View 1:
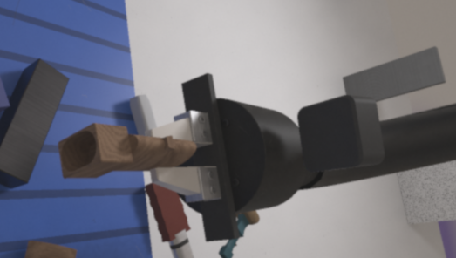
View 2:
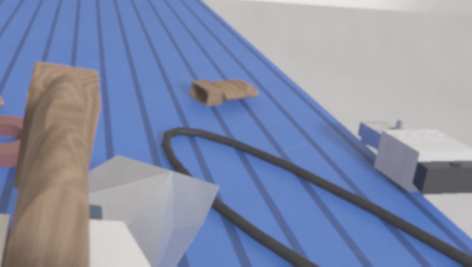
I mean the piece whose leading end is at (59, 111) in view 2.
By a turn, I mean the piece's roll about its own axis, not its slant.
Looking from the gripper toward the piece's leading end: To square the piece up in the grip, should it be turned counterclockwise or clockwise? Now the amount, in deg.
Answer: Counterclockwise, 5.2°
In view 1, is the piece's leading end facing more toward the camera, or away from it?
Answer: Toward
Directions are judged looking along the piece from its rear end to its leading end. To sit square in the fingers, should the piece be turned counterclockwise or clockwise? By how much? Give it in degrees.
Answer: Counterclockwise, 5.2°
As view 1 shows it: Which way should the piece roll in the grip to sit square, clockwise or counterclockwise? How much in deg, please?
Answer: Clockwise, 5.2°
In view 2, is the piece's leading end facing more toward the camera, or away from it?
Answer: Away
